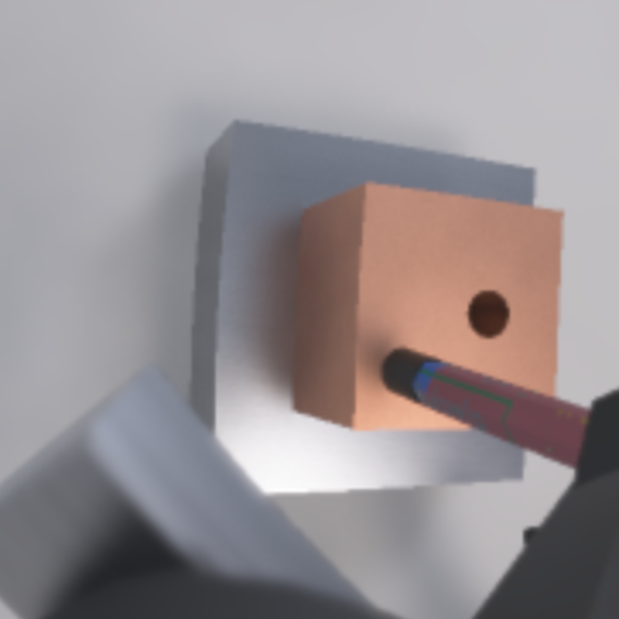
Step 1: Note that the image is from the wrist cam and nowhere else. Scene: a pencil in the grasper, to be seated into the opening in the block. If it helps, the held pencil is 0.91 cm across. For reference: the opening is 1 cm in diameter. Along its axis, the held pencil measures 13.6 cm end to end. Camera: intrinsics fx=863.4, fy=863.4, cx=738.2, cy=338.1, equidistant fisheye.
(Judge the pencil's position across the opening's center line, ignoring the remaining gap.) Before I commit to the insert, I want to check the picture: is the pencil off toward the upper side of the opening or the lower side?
It's off toward the lower side in the picture.

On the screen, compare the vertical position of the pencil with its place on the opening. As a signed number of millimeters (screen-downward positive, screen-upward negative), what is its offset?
+11.5 mm

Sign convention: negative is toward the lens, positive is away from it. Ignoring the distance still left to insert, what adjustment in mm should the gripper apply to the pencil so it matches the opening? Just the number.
21.1

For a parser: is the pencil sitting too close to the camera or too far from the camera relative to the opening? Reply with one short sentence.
It is too close to the camera.

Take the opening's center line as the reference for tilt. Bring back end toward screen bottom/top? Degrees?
Toward screen top, 8°

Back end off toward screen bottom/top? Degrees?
Toward screen bottom, 8°

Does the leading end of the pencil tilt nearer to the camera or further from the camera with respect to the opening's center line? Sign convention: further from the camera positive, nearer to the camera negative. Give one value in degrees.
-6

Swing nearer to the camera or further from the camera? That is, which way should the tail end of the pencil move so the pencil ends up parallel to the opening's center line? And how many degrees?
6° nearer
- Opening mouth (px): (488, 314)
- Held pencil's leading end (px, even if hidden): (398, 370)
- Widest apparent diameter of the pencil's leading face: 37 px
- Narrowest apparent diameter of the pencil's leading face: 31 px
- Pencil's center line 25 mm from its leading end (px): (468, 396)
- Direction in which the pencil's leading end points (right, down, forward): [-0.77, -0.15, 0.62]
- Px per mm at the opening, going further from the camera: 4.2
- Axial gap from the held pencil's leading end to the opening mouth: 2.3 mm
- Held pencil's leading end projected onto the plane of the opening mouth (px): (394, 369)
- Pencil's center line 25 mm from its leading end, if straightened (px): (456, 375)
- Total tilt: 10°
